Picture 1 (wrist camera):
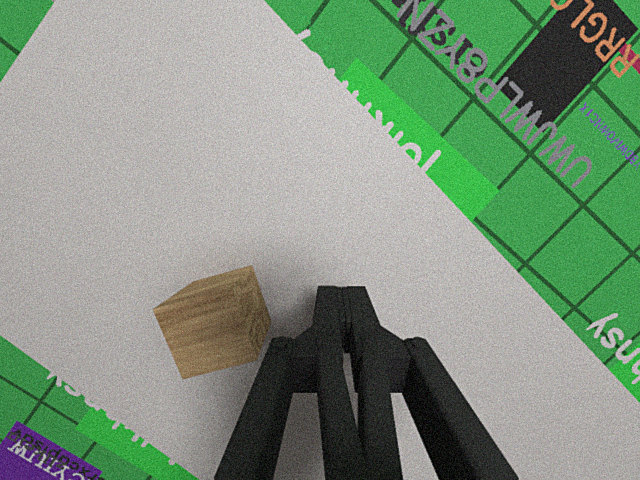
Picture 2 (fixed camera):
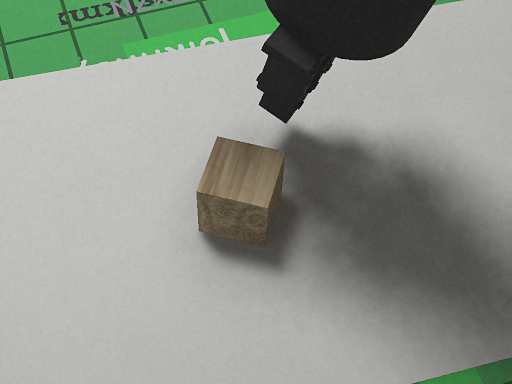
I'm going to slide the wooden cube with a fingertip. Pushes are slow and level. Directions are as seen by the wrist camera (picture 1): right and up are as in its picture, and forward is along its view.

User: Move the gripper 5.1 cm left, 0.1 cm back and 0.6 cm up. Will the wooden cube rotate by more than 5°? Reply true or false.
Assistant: true

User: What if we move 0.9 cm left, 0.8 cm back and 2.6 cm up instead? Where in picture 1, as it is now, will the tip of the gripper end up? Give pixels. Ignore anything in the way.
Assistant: [320, 245]

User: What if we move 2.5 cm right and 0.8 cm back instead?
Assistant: [399, 306]

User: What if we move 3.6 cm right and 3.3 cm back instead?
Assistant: [455, 325]

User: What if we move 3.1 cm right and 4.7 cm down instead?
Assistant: [407, 401]

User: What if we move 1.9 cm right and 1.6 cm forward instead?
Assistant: [373, 293]
